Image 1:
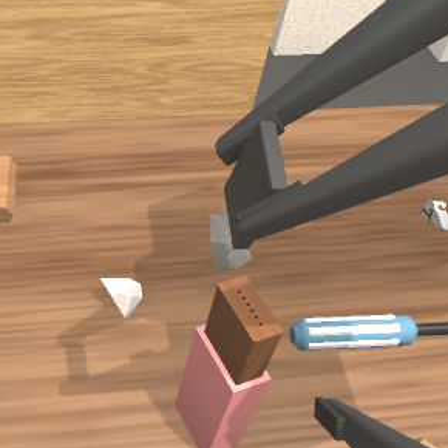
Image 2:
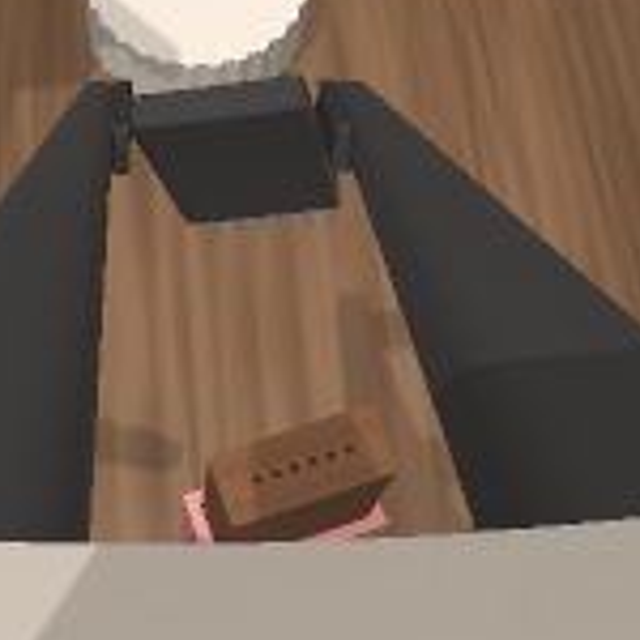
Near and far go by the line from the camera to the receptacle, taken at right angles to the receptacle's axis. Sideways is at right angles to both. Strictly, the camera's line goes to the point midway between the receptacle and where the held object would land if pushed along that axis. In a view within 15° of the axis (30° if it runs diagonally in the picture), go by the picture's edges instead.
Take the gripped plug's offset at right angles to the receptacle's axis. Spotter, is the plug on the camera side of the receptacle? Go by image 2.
No

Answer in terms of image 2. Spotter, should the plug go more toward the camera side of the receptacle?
Yes

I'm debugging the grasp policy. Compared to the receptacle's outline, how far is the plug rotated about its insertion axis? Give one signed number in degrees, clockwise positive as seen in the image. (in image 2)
17.5°

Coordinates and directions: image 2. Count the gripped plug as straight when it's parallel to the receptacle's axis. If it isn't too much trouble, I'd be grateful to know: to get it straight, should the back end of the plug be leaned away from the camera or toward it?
Away

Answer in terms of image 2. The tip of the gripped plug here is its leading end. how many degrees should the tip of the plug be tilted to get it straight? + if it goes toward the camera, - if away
+7.5°

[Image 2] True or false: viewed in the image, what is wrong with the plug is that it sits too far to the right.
False

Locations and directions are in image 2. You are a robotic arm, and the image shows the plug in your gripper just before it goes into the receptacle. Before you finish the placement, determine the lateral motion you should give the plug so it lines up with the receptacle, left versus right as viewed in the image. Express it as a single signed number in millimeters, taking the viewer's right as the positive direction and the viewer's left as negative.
+11 mm

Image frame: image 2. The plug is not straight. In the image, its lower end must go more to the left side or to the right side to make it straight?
left
